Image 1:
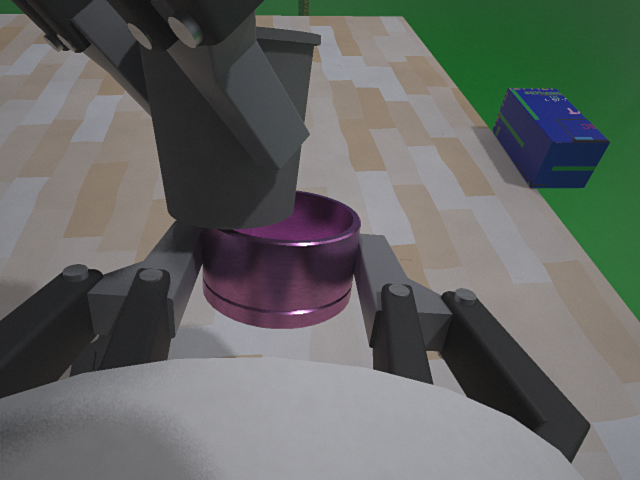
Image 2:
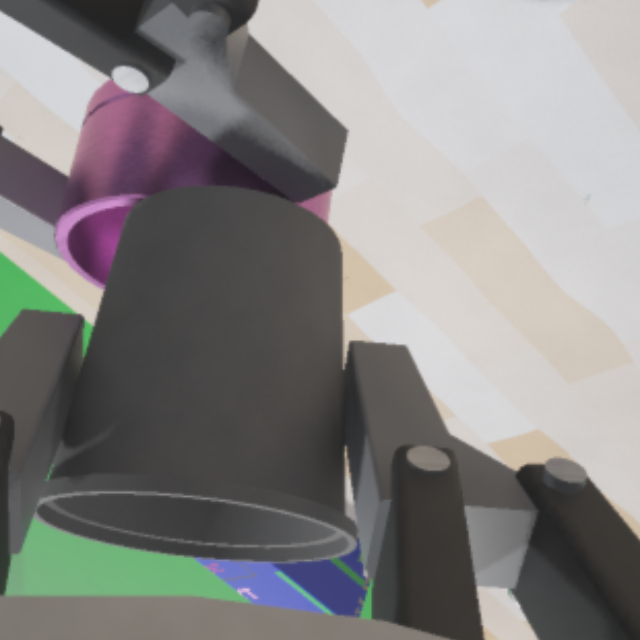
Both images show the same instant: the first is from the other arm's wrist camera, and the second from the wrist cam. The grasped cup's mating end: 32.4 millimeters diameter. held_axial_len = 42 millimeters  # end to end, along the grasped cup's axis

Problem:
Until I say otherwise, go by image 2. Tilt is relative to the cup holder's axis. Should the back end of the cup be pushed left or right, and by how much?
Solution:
Left, 2°
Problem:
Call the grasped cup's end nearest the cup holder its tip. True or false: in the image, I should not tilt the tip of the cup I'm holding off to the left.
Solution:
True
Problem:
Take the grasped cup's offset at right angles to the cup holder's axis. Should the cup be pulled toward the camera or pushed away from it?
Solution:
pushed
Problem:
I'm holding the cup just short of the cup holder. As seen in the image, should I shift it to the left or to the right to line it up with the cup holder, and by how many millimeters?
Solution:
To the left, 6.1 mm
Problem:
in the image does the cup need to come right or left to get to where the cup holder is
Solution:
left
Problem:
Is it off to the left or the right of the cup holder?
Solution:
right
